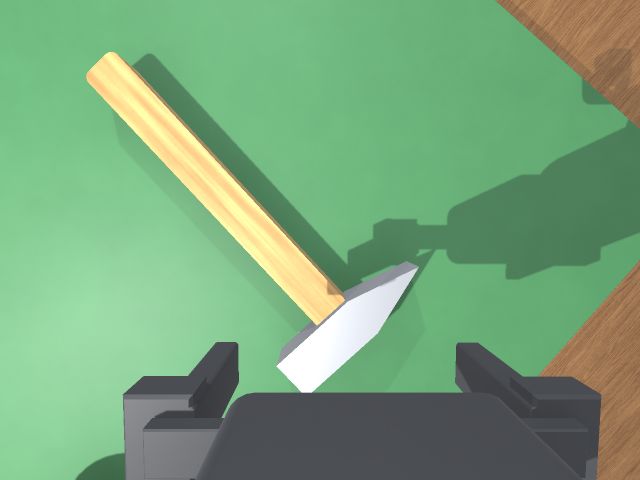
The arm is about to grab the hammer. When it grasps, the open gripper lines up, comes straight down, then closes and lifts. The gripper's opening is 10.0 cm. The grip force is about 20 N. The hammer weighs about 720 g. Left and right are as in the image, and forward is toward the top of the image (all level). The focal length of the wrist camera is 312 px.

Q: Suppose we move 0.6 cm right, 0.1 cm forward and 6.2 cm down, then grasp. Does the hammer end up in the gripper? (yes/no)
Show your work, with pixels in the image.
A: Open fingertips: [271, 319] and [423, 319]
Their height above the table: 3.4 cm
Way in: clear.
Between the pads: nothing. They close 0.4 cm short of it.
Answer: no
